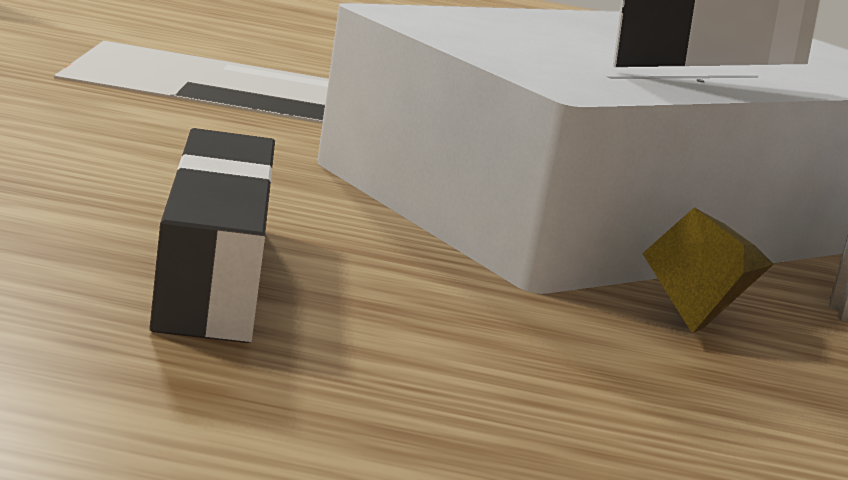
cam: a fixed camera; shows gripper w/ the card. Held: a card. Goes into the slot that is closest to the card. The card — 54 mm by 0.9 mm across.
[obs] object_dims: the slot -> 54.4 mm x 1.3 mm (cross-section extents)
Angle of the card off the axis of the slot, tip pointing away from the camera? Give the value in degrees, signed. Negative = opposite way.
5
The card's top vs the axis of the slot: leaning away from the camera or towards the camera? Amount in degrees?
5° towards
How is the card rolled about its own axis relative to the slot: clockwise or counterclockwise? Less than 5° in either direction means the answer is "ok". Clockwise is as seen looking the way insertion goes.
clockwise
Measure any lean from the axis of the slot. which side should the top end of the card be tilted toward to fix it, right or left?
right
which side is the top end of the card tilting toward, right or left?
left
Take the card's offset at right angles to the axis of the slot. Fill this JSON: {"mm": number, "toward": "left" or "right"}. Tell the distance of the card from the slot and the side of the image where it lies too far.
{"mm": 5, "toward": "right"}
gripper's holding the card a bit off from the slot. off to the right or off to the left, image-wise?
to the right
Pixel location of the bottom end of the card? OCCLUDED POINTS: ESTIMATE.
[712, 65]
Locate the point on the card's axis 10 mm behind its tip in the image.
[718, 26]
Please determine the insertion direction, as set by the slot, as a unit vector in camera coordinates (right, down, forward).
[-0.16, 0.93, 0.33]
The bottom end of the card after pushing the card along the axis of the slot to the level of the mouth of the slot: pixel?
[708, 80]
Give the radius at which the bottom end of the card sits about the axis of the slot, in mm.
5
